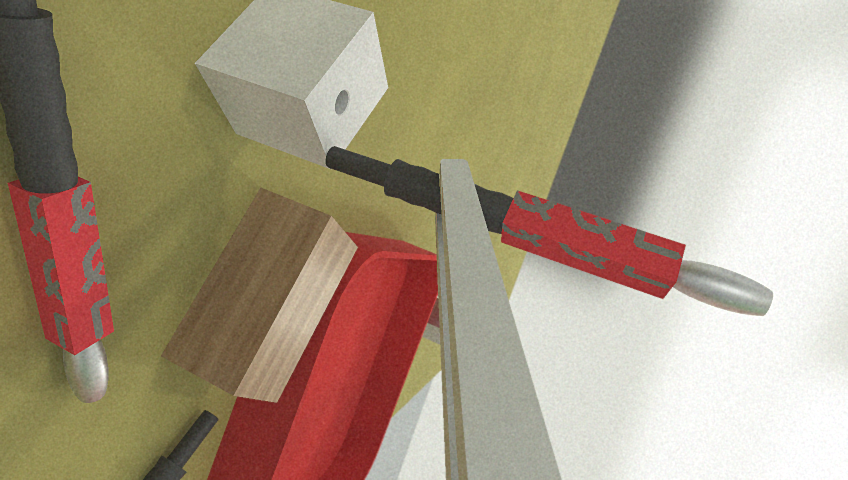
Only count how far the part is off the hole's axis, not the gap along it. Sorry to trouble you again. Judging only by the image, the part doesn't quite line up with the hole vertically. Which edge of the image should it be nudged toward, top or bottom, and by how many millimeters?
Top, 12 mm
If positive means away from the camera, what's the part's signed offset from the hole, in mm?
+2 mm
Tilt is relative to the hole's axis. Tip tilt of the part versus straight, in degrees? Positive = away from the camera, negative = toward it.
-1.6°
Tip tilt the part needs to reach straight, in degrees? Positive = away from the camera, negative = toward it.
+1.6°
